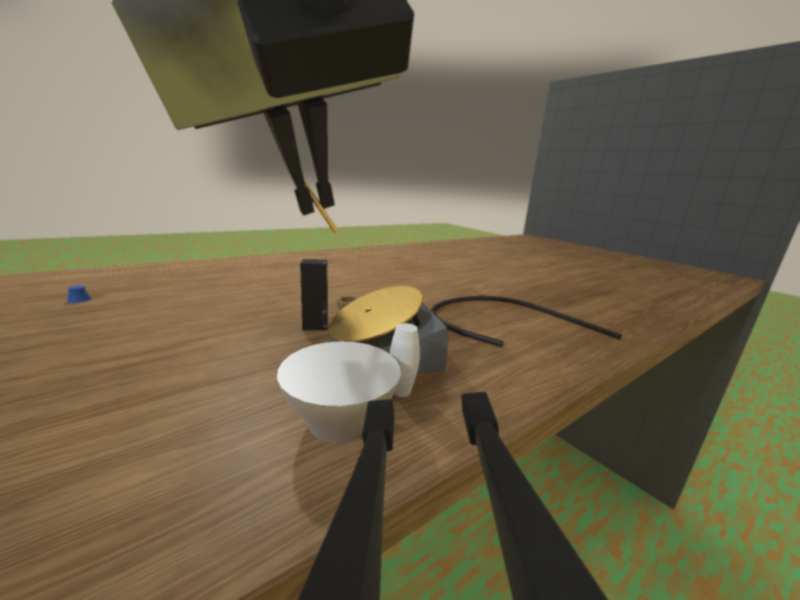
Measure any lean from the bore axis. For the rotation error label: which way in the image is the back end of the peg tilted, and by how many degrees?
Left, 11°
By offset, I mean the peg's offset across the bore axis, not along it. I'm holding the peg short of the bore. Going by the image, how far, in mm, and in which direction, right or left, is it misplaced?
1.5 mm, right
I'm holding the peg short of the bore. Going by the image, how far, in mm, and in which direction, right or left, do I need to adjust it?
1.5 mm, left
